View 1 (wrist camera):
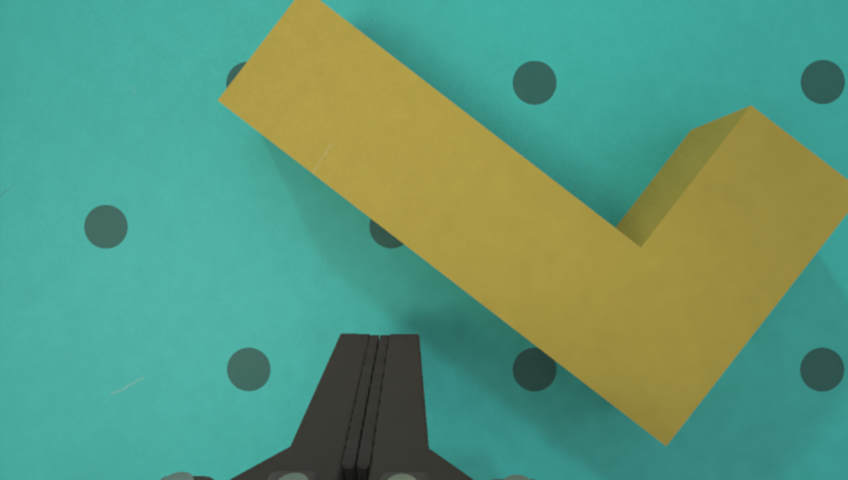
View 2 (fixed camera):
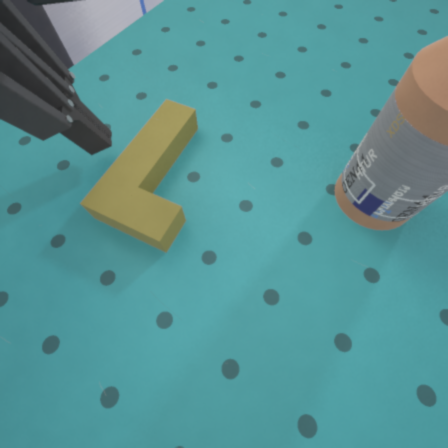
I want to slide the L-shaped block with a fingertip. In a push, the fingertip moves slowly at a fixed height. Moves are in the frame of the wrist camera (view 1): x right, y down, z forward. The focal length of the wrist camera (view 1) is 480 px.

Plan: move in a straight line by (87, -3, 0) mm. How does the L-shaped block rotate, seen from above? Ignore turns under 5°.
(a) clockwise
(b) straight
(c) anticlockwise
c

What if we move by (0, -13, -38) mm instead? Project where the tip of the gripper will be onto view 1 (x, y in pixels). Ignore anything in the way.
(357, 355)

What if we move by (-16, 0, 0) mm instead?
(309, 374)

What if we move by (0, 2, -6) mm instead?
(378, 391)
